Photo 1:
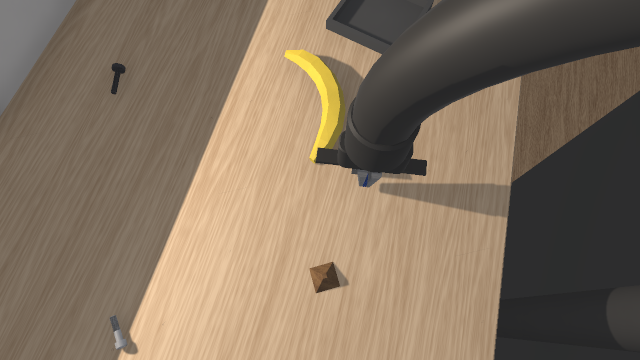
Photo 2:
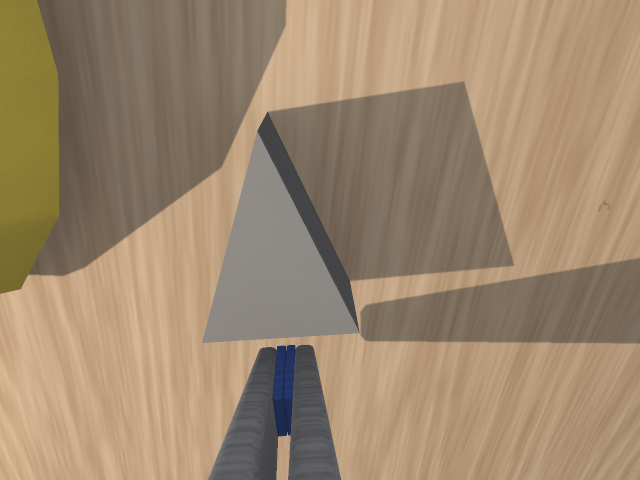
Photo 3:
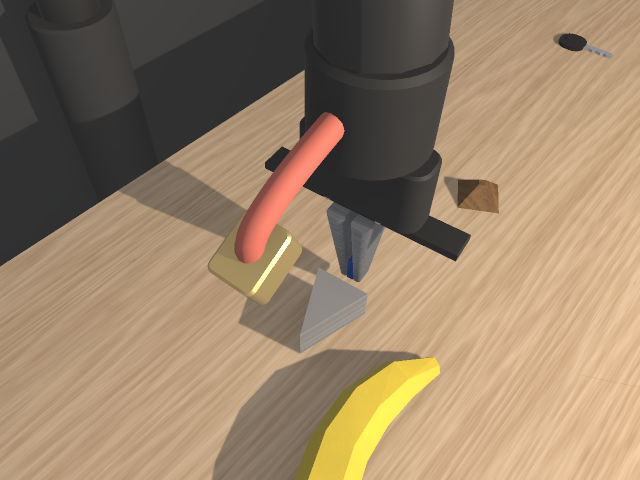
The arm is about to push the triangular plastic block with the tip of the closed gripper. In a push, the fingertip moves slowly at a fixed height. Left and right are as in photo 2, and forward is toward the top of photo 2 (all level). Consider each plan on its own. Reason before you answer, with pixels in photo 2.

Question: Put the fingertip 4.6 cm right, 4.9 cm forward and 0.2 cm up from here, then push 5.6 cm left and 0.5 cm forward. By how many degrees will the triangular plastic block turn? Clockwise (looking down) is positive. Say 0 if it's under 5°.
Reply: Center of mass: [277, 254]
Path: [485, 197] to [236, 178]
Looking along the push, its line passes 2.0 cm right of the center of mass.
Pushing on the right turns it counterclockwise.
Answer: -39

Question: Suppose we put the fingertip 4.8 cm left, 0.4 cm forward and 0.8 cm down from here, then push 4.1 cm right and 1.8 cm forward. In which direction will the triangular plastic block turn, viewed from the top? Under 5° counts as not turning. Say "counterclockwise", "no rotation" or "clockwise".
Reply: Center of mass: [277, 254]
Path: [123, 337] to [262, 279]
Looking along the push, its line passes 0.7 cm right of the center of mass.
Pushing on the right turns it counterclockwise.
Answer: counterclockwise
